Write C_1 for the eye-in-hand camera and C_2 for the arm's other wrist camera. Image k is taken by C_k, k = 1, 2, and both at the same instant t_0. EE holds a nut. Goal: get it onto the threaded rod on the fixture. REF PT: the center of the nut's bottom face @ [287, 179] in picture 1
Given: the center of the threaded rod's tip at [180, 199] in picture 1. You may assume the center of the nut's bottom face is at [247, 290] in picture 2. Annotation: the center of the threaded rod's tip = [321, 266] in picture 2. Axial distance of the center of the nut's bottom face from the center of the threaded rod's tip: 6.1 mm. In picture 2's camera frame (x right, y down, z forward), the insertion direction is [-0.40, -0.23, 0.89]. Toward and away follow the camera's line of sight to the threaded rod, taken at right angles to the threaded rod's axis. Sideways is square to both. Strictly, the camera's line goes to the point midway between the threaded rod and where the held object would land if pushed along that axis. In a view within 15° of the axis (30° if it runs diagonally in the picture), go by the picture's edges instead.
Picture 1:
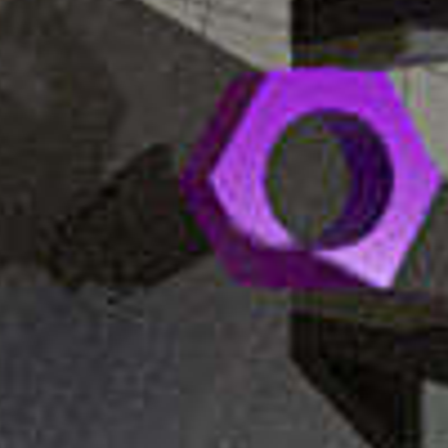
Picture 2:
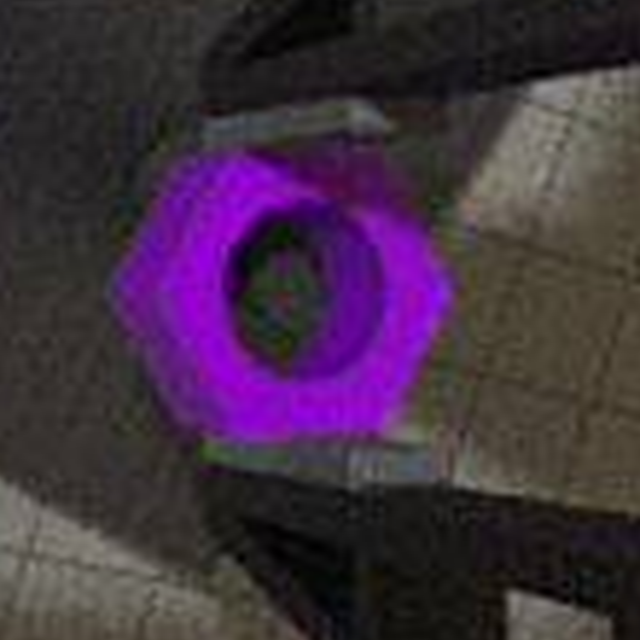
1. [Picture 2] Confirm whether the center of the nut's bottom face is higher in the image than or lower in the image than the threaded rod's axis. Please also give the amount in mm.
lower, 4.4 mm
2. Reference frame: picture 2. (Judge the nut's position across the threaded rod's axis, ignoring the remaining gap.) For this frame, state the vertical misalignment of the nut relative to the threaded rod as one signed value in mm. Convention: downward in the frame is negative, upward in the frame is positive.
-4.4 mm
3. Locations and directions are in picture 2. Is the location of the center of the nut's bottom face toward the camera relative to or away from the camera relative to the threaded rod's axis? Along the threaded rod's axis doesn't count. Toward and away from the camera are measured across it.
toward
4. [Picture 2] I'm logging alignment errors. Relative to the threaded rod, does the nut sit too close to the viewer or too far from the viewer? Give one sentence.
It sits too close to the viewer.
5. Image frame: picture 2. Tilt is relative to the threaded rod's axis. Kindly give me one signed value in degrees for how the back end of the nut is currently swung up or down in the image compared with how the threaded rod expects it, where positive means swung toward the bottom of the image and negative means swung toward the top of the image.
-12.0°
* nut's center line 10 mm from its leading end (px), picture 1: [328, 179]
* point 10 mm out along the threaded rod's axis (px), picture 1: [214, 174]
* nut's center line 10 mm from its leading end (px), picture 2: [304, 290]
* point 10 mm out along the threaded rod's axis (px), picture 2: [377, 296]
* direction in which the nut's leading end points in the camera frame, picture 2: [-0.41, 0.00, 0.91]
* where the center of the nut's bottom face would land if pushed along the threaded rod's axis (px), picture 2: [217, 271]
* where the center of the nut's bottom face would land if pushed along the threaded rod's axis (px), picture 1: [264, 193]
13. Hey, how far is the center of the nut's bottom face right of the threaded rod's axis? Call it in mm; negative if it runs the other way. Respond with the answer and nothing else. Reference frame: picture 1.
8.5
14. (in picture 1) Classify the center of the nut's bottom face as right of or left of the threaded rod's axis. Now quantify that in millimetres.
right, 8.5 mm
